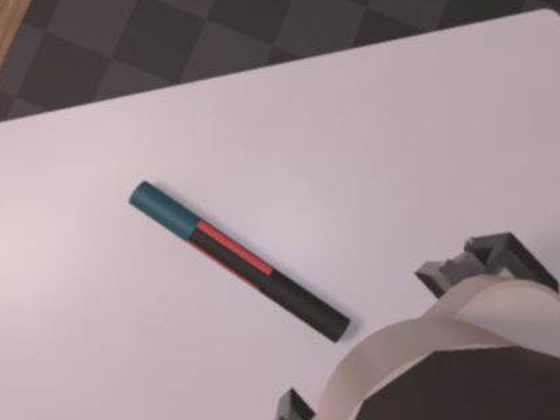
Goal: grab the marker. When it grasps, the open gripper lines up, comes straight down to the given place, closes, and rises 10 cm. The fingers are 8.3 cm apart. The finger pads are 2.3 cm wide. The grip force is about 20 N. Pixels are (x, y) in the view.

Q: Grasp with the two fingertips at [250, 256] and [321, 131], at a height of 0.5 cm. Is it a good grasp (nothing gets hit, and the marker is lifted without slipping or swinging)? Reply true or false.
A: false
